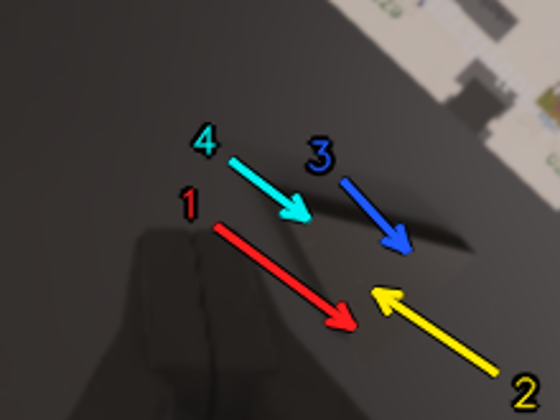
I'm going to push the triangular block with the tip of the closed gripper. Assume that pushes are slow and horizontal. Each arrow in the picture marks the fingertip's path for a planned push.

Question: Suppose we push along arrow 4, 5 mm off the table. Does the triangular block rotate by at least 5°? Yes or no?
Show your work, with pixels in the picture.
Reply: The push goes from (232, 162) to (306, 217).
In the picture, it goes mostly right.
The center of mass is at (368, 266).
The push's line passes through the center of mass.
Pushing right, through the center of mass, slides it with almost no turn.
Answer: No
